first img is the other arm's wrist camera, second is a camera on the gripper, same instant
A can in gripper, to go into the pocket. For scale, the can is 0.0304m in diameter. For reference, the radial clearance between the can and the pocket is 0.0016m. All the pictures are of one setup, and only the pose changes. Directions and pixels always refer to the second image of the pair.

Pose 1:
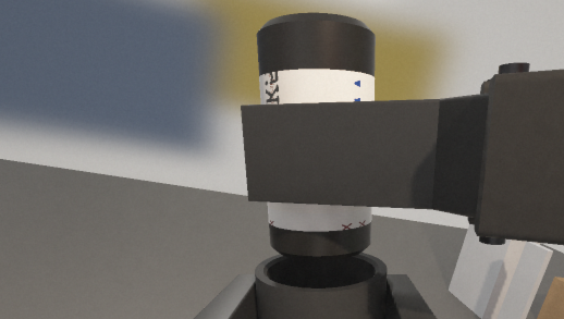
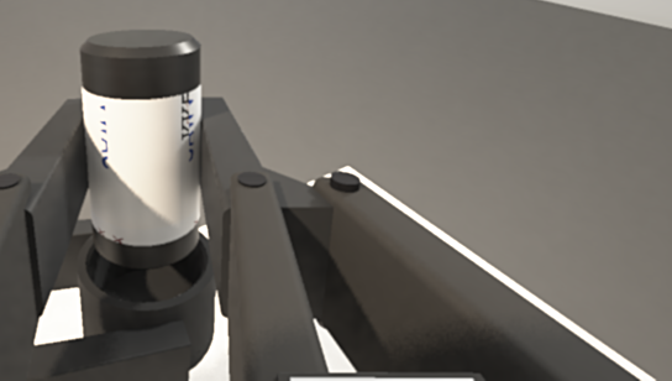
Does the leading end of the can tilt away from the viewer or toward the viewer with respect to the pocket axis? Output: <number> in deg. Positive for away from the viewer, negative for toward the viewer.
0
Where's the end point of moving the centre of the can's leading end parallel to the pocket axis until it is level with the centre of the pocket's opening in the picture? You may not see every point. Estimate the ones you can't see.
(146, 255)

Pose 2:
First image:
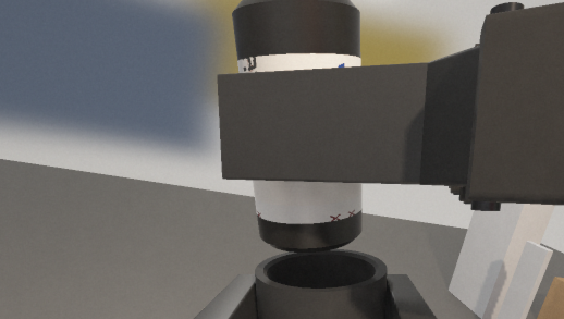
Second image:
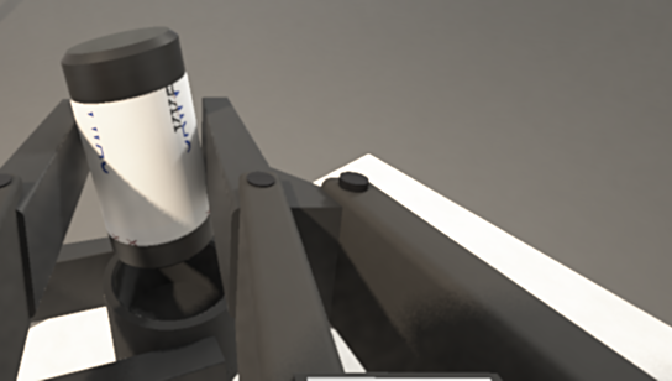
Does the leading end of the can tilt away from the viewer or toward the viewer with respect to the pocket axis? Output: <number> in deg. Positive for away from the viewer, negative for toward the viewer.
-1
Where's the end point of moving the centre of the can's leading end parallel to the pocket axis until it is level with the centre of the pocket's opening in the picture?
(168, 265)
